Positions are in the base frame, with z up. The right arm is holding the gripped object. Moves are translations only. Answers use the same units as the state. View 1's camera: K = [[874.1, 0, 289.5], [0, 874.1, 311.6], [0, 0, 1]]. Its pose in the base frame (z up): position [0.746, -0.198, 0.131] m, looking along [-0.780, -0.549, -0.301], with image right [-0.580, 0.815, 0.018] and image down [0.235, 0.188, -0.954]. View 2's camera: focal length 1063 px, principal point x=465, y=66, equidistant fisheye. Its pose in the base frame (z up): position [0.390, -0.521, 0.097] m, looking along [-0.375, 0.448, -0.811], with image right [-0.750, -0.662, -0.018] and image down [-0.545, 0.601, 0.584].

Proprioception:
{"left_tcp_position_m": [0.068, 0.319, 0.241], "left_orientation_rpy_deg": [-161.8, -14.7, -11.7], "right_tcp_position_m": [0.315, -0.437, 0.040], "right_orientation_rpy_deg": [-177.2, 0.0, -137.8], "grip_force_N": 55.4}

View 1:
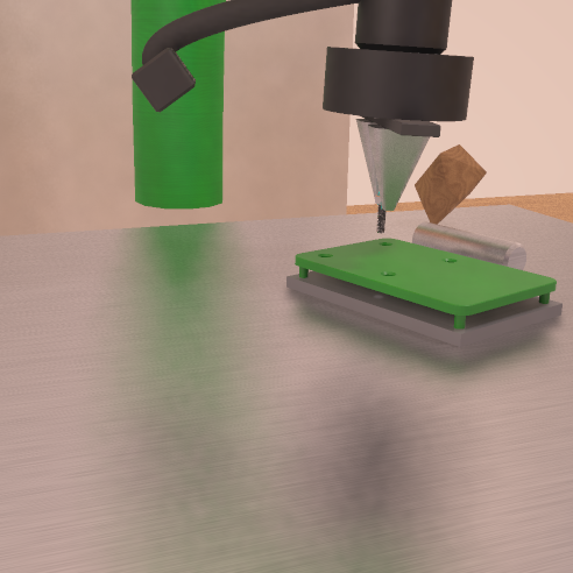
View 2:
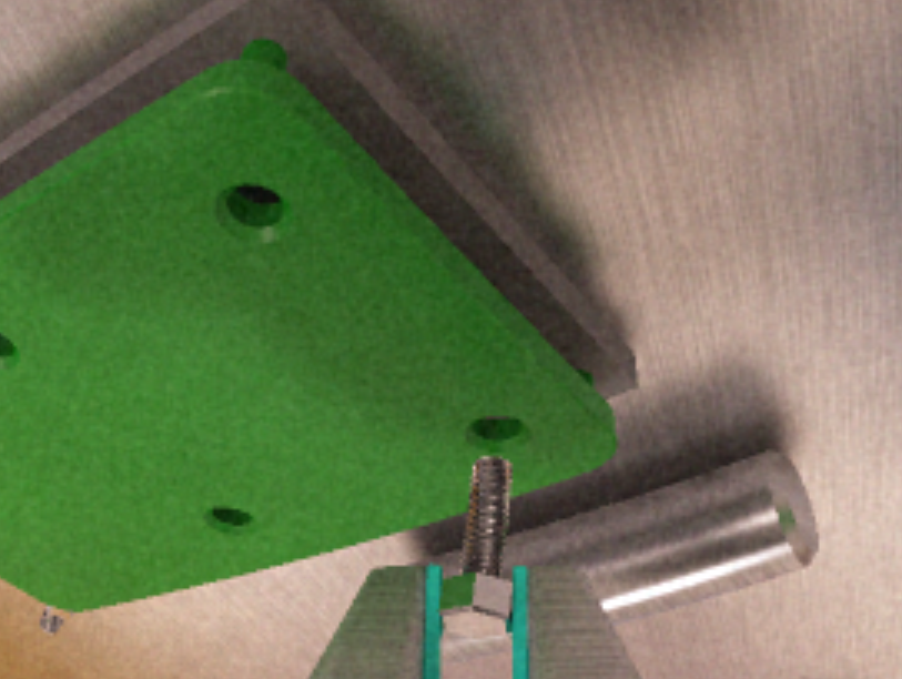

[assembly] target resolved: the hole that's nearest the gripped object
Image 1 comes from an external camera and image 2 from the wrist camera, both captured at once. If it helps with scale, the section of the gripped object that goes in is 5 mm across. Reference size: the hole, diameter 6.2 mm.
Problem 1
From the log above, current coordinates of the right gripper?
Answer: [0.315, -0.437, 0.040]
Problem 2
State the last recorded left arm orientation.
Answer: [-161.8, -14.7, -11.7]
